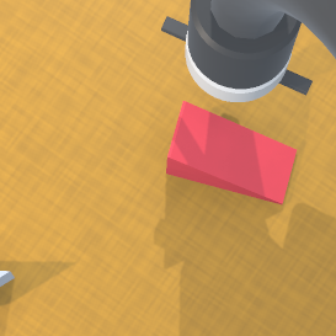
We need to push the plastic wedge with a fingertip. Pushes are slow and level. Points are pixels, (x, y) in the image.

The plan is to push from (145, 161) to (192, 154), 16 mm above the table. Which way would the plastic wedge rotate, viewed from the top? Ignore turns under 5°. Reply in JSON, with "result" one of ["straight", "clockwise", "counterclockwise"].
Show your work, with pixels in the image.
In the image, it goes mostly right.
The center of mass is at (215, 151).
The push's line passes through the center of mass.
Pushing right, through the center of mass, slides it with almost no turn.
Answer: {"result": "straight"}
